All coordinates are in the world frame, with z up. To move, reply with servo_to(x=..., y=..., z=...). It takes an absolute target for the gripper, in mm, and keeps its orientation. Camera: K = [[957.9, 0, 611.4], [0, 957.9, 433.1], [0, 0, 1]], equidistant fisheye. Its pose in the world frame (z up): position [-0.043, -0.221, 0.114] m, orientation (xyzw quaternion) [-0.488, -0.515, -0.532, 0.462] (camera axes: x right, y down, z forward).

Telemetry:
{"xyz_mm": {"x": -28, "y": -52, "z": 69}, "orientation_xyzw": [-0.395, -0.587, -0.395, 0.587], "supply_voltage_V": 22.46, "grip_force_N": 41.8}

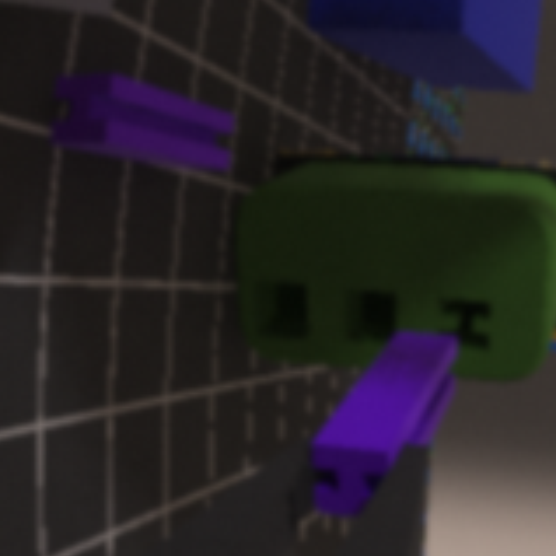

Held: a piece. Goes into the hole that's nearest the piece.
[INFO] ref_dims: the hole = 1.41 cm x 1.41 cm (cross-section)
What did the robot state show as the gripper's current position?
{"x": -28, "y": -52, "z": 69}
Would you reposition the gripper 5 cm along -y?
servo_to(x=-28, y=-102, z=69)
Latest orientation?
[-0.395, -0.587, -0.395, 0.587]
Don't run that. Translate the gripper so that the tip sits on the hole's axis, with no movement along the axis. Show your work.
Now at {"x": -28, "y": -52, "z": 69}
Move by {"x": 5, "y": 2, "z": 0}
x: -28 + 5 = -23
y: -52 + 2 = -50
z: 69 + 0 = 69
=> servo_to(x=-23, y=-50, z=69)
